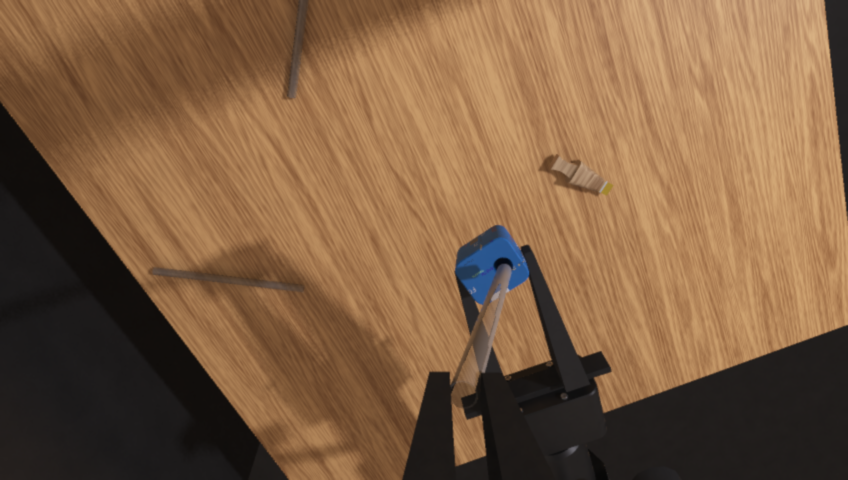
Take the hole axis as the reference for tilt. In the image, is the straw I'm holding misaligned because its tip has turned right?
Yes
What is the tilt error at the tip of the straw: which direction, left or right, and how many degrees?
Right, 6°
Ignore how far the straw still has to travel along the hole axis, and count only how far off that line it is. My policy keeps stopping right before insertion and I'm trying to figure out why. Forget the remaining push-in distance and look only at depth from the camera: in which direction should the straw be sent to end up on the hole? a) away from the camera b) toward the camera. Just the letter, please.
a
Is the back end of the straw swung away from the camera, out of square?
No
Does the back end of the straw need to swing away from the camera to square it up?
Yes
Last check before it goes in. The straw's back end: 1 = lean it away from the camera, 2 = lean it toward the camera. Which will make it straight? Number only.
1
